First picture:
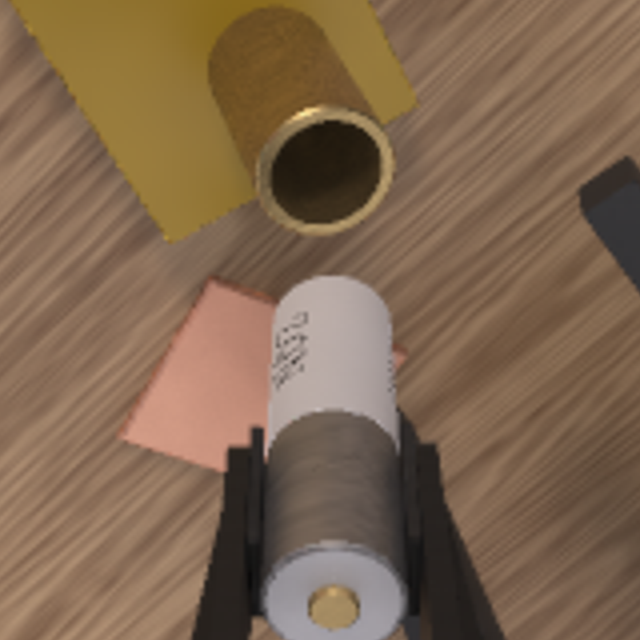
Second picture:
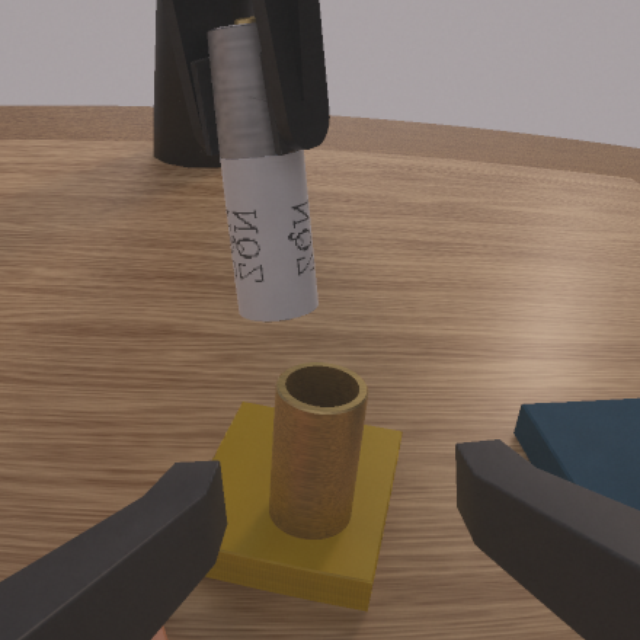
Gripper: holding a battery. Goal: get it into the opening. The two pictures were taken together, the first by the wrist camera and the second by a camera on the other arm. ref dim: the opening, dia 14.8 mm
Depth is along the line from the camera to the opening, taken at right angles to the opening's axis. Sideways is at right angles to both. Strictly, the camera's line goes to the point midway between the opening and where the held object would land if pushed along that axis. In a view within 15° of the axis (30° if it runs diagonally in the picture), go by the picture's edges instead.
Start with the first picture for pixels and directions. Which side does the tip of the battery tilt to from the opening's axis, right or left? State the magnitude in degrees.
12 degrees right
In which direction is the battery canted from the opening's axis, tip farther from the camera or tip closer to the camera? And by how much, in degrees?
7 degrees farther
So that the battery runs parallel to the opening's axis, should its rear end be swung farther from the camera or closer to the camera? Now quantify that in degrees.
7 degrees farther
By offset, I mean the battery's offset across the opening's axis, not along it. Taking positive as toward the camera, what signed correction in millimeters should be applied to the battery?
+8 mm
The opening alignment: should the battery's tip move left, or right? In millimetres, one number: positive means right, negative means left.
8
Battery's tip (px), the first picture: (331, 324)
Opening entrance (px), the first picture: (326, 173)
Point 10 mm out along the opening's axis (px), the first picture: (346, 210)
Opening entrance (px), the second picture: (322, 385)
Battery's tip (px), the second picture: (279, 309)
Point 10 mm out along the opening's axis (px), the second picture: (326, 342)
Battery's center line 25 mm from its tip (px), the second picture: (263, 171)
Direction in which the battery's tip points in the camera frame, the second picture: [0.08, 0.94, 0.33]
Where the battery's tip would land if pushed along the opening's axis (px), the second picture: (273, 398)
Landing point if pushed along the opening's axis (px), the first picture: (296, 247)
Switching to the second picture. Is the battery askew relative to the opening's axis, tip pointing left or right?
Right
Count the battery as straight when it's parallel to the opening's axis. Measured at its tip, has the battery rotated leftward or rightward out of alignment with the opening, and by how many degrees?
Rightward, 10°
